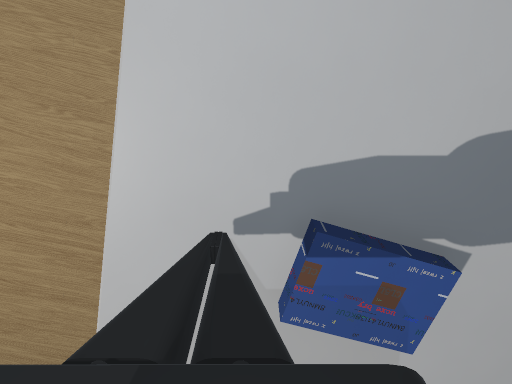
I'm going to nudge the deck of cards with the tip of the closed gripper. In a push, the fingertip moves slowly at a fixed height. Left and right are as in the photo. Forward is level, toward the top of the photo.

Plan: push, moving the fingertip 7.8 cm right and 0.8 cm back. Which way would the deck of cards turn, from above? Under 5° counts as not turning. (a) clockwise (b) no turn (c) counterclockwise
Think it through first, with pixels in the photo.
The push goes from (218, 239) to (355, 251).
In the photo, it goes mostly right.
The center of mass is at (363, 288). Projected to the push's height, it's at (365, 293).
The push's line passes above the center of mass.
Pushing right, above the center of mass, turns it clockwise.
Answer: a

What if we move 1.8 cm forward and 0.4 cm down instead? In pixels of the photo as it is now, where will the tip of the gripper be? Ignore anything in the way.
(218, 206)

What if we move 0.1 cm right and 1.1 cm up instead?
(218, 249)
